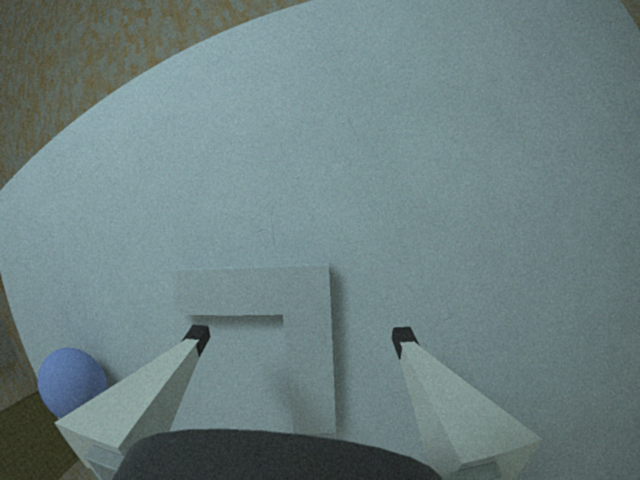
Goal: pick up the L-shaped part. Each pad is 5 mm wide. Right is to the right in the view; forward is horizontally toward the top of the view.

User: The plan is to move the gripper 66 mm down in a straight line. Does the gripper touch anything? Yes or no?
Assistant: Yes
